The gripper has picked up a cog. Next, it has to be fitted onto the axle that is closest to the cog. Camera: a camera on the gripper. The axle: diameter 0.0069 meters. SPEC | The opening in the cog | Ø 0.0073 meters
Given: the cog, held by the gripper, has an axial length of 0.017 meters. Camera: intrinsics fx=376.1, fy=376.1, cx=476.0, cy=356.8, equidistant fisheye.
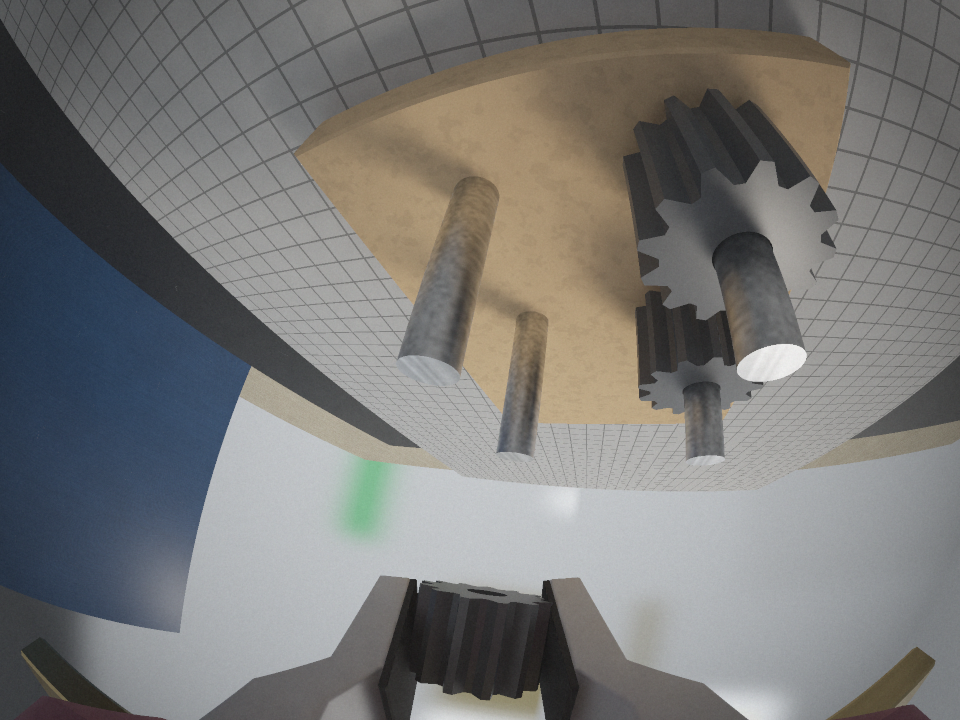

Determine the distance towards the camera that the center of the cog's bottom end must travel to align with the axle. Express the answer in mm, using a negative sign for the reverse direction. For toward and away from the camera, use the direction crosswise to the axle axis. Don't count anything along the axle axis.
4
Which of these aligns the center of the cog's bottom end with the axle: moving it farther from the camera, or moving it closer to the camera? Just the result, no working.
closer
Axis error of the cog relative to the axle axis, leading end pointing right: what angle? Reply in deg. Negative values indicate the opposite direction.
-1
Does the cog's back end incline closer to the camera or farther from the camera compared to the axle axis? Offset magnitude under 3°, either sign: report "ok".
ok
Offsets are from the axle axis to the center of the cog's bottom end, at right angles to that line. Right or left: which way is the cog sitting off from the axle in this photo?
left
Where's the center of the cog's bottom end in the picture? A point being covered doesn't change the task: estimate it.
(487, 592)
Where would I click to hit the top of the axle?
(514, 457)
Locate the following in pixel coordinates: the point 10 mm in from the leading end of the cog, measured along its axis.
(477, 643)
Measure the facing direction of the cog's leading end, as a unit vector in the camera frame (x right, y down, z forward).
[0.16, -0.86, 0.48]
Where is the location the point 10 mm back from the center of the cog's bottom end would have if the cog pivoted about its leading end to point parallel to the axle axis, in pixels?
(477, 642)
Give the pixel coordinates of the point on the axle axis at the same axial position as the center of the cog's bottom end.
(491, 596)
